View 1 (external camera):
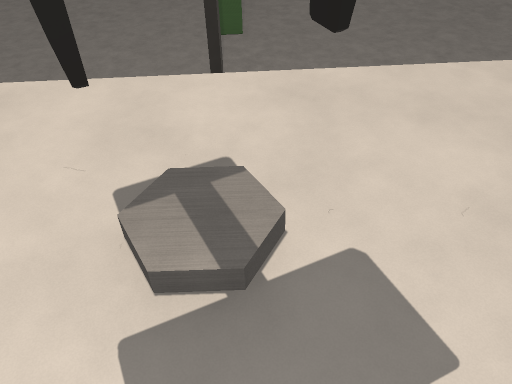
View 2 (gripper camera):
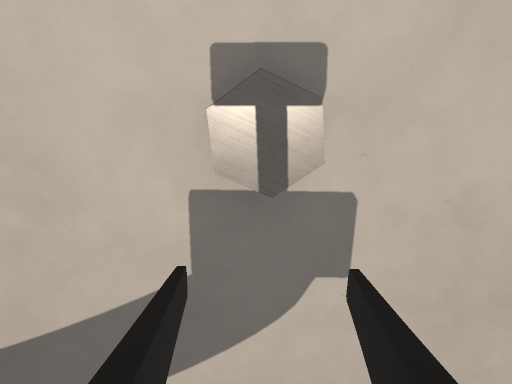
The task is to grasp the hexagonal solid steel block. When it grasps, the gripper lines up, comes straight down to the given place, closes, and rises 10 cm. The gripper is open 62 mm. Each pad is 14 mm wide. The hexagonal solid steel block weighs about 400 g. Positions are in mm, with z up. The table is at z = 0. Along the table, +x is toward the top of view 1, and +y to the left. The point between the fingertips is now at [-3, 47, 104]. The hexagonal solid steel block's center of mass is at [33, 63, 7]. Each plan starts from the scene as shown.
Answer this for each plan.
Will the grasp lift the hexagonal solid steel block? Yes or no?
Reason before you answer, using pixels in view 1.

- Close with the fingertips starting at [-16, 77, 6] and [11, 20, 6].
Open fingertips: [154, 318] and [300, 261]
Their height above the table: 6 mm
Way in: clear.
The fingers overlap it by 8 mm from their tips.
They meet a corner or a slope.
That's too steep for friction to hold.
Answer: No

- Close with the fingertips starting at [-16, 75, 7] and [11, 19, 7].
Open fingertips: [158, 318] and [304, 260]
Their height above the table: 7 mm
Way in: clear.
The fingers overlap it by 7 mm from their tips.
They meet a corner or a slope.
That's too steep for friction to hold.
Answer: No
